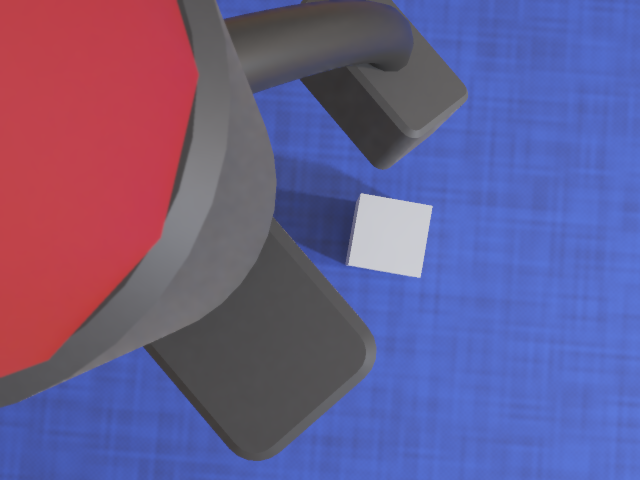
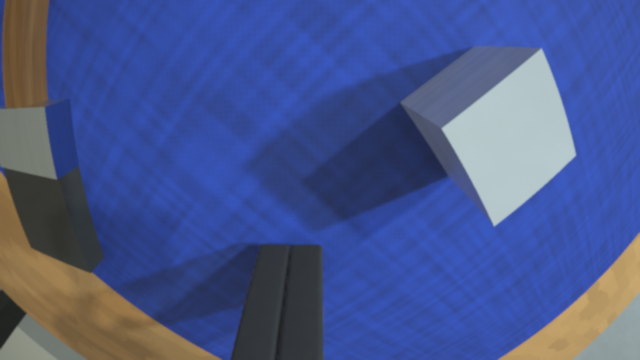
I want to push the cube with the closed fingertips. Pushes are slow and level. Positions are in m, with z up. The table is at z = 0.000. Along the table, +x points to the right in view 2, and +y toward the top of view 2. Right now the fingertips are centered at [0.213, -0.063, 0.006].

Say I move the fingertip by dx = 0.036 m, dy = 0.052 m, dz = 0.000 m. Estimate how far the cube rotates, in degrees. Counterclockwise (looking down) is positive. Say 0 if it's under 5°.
-39

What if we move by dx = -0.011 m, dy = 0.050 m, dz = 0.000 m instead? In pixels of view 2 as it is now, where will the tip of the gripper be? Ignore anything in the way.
[241, 118]
